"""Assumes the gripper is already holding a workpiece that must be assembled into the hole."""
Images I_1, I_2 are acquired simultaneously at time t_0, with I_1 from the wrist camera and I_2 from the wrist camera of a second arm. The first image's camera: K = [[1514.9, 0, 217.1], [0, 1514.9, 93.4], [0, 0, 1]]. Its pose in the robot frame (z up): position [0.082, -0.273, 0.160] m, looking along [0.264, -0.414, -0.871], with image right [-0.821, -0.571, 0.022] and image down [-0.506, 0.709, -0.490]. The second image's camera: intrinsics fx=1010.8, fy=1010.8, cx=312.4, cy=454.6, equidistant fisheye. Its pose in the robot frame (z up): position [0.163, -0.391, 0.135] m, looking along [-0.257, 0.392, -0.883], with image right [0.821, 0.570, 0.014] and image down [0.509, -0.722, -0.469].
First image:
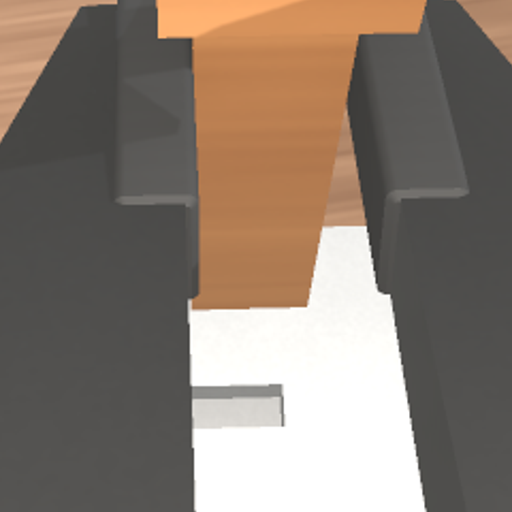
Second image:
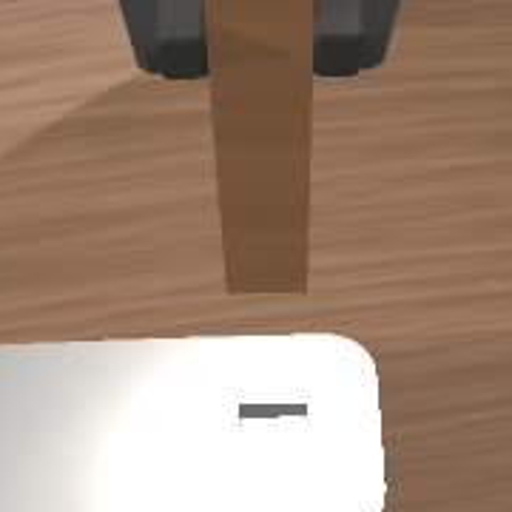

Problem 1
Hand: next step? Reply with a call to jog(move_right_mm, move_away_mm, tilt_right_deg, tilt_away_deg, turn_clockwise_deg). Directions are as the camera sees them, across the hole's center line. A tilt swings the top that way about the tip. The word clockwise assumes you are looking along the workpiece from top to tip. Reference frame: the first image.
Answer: jog(-0.1, 0.1, 0, 0, 0)
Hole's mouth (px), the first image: [234, 406]
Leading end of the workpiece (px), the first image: [248, 286]
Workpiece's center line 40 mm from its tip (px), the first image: [267, 81]
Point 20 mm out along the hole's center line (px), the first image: [240, 348]
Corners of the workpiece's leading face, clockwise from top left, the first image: [189, 265], [304, 262], [307, 307], [190, 310]
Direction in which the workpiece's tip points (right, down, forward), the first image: [-0.02, 0.49, 0.87]
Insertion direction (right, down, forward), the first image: [-0.02, 0.49, 0.87]
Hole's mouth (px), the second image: [272, 416]
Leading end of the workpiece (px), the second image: [266, 280]
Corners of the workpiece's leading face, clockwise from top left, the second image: [227, 268], [306, 266], [307, 292], [226, 294]
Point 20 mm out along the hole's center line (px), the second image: [270, 351]
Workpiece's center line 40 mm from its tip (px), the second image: [260, 59]
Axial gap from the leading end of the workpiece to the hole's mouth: 38 mm
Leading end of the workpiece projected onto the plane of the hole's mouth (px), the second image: [272, 415]
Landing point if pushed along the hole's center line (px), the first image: [235, 407]

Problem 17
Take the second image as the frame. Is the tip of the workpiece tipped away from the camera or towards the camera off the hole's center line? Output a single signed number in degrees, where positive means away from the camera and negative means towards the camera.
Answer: 0
